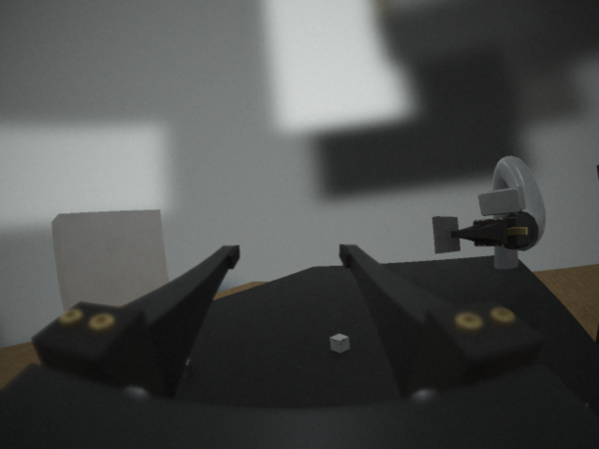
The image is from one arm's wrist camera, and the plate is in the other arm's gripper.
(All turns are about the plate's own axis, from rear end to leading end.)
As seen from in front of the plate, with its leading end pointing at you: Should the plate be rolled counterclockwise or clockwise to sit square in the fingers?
Clockwise
